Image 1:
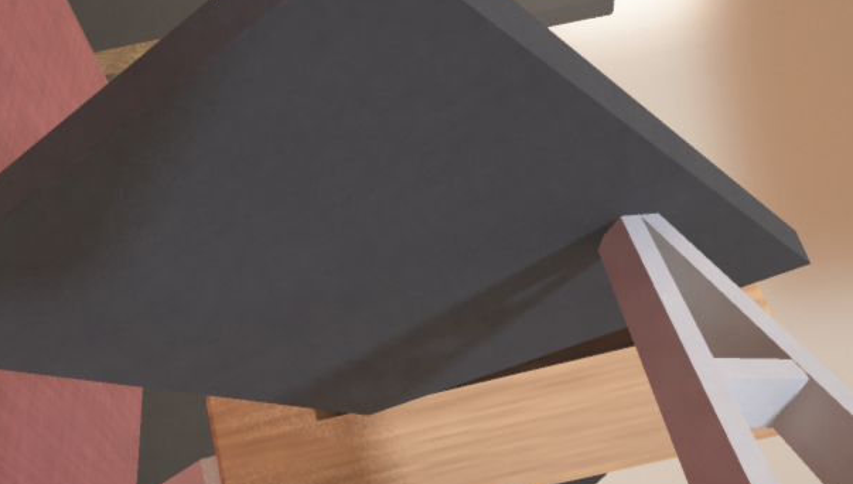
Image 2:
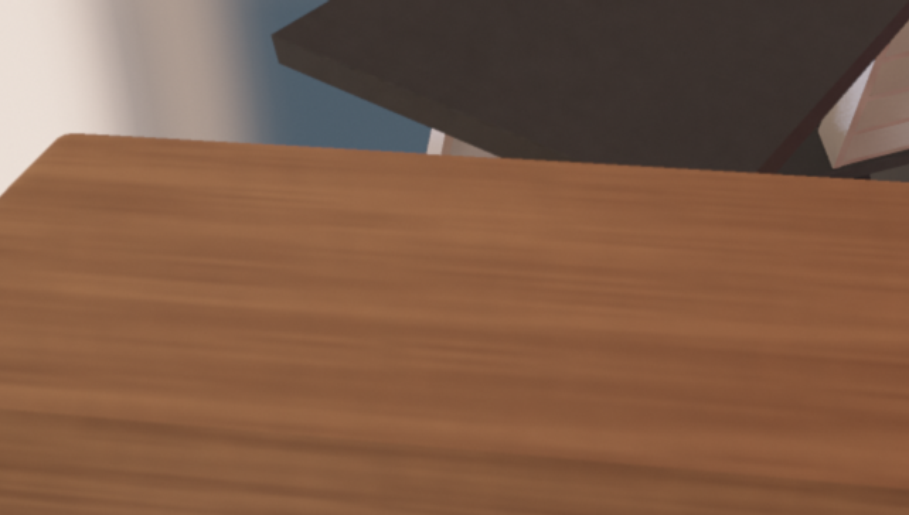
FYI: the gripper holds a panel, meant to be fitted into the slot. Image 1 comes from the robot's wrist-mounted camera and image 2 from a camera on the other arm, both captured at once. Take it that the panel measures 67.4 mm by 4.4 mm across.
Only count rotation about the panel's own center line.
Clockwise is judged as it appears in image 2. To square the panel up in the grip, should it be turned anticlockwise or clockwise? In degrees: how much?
Anticlockwise, 12°
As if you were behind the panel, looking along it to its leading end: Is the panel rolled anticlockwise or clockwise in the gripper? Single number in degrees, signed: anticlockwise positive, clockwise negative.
12
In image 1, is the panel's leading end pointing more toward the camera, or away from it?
Away
